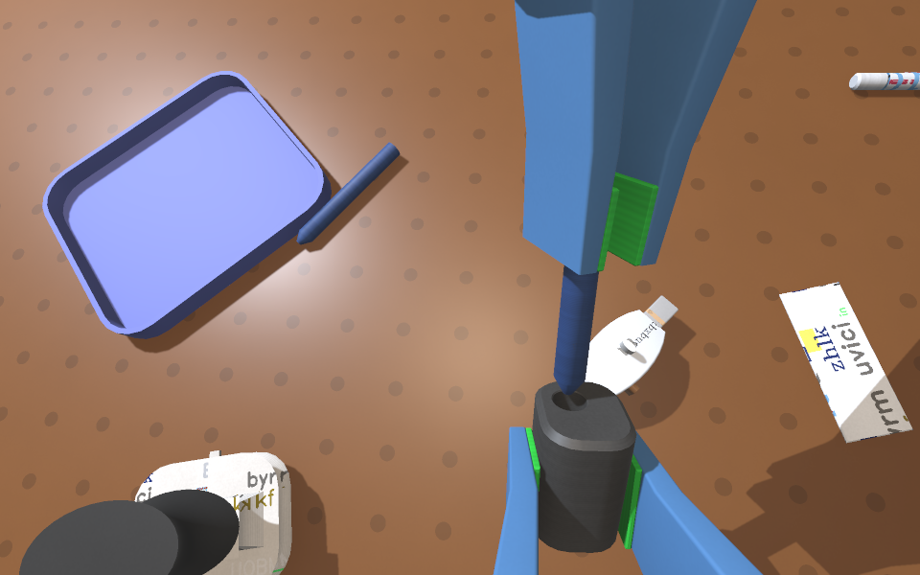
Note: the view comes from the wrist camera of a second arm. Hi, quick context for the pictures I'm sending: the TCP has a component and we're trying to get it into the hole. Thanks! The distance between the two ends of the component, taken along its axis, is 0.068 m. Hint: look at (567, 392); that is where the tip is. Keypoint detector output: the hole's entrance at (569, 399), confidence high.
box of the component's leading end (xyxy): [562, 389, 572, 395]
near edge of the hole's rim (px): (568, 409)
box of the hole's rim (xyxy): [552, 390, 587, 410]
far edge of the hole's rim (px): (571, 390)
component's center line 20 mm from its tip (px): (575, 323)
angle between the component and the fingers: 5°
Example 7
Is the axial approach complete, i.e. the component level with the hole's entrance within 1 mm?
yes
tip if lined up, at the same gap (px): (570, 399)
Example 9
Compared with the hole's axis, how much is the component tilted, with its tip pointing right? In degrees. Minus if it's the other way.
0
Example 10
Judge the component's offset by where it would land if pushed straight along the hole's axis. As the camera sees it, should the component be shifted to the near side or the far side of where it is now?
the near side
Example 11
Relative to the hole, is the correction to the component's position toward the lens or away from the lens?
Toward the lens
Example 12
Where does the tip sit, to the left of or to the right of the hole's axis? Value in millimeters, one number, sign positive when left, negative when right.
1
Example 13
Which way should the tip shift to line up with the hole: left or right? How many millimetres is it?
1 mm right
